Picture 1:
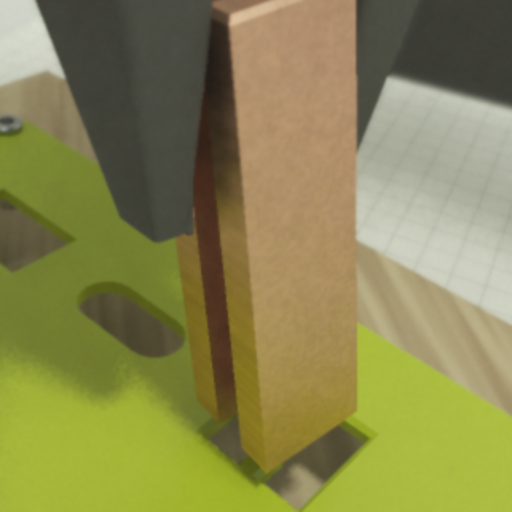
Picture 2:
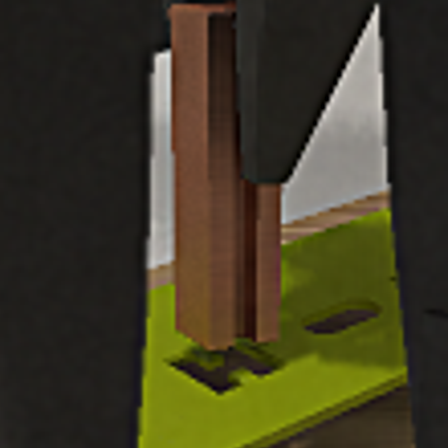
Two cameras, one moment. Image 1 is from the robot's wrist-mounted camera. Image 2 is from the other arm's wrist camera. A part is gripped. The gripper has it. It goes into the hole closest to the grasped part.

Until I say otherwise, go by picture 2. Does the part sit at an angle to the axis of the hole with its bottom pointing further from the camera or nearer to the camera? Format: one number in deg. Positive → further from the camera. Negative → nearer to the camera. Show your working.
If it were straight, the part would be seen about 63° from end-on
It's seen about 72° from end-on
Its upper end leans 72 - 63 = 9° further from the camera, so its bottom points nearer to the camera
Answer: -9
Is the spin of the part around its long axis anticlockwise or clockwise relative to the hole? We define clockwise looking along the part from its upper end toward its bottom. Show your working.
Across its bottom, its midline runs from (194, 342) to (257, 332)
Matched to the hole, that would run from (198, 343) to (253, 330)
So it's rolled about 12° clockwise
Answer: clockwise
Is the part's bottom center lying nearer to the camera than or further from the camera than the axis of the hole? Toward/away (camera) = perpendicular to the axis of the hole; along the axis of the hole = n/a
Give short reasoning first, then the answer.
Picture 2: bottom at (226, 337), hole at (226, 362)
Picture 1: bottom at (276, 409), hole at (288, 432)
Let g be the gap along the axis, d the offset away from picture 2's camera, and s the offset to the right in picture 2
s ≈ 0.2 mm
In picture 2 it looks 5.1 mm out along the axis: 0.88 g + 0.48 d = 5.1
In picture 1 it looks -2.1 mm across the axis (right is positive): -0.94 d - 0.34 s = -2.1
Solving: g = 4.6 mm, d = 2.2 mm
Answer: further
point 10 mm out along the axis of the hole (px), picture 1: (297, 380)
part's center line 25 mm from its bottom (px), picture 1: (266, 267)
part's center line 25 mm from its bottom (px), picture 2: (226, 213)
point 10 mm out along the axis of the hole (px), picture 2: (225, 317)
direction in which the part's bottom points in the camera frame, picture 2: [-0.02, 0.91, 0.41]
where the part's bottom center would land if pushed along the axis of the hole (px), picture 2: (226, 357)
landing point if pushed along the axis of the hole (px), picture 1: (272, 432)
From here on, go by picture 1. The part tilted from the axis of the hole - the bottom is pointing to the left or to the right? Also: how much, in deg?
right, 9°
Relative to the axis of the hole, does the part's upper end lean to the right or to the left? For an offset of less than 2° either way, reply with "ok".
left
